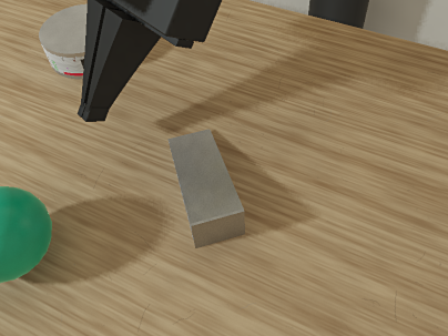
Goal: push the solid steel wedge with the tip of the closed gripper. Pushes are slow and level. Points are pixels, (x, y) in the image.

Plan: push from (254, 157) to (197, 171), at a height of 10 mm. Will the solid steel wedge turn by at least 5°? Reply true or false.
true

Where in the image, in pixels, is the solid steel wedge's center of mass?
(206, 191)
